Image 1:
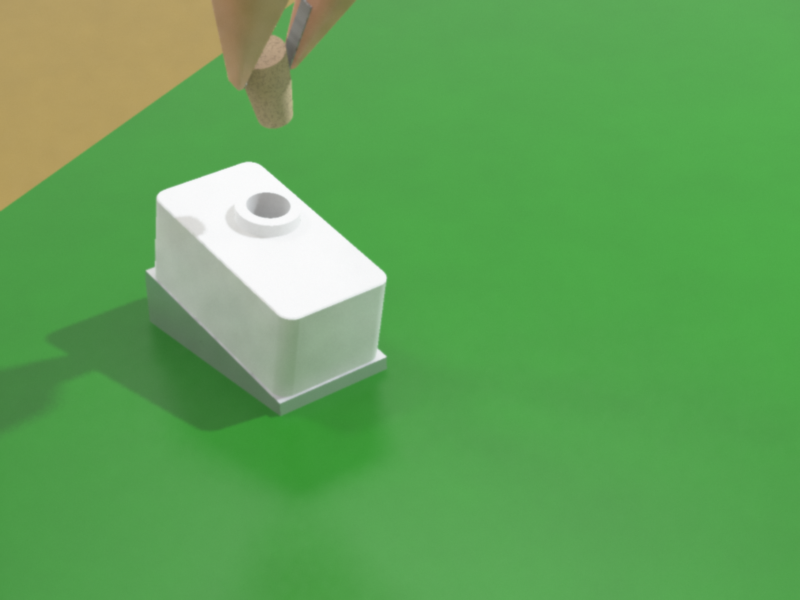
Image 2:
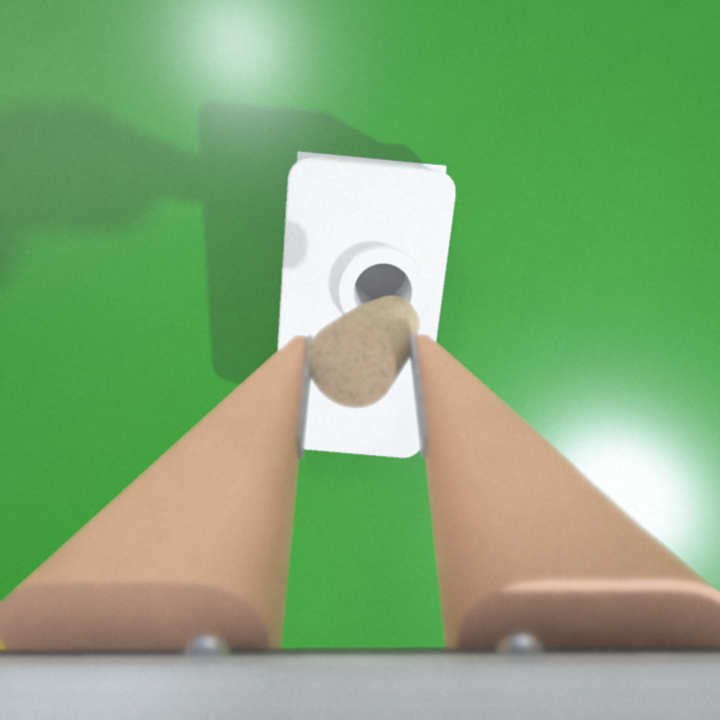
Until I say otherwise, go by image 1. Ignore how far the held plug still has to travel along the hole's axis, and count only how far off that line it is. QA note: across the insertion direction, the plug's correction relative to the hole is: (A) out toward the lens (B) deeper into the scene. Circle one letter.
A
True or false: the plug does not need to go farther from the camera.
True
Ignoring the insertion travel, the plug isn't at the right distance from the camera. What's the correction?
Bring it closer to the camera.
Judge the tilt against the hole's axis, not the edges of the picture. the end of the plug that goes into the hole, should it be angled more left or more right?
left
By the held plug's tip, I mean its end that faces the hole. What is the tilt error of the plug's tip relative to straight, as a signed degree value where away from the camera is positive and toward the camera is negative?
+12°
